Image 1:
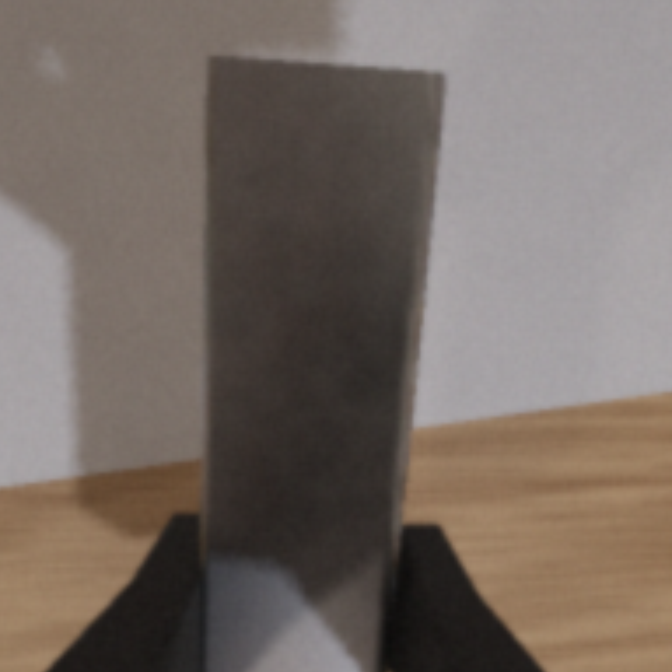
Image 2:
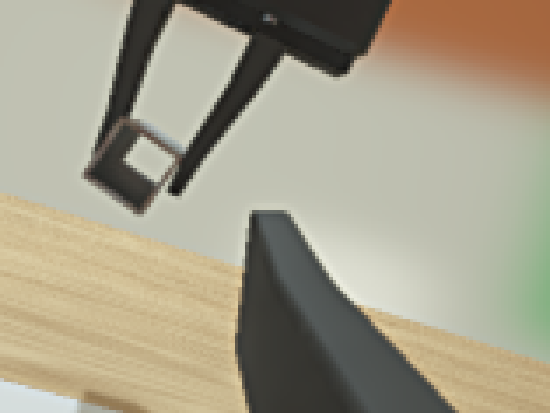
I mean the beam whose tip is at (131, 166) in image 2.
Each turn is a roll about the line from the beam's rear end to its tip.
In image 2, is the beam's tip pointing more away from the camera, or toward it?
Toward
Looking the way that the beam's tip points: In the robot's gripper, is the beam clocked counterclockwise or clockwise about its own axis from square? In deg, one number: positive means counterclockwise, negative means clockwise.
9
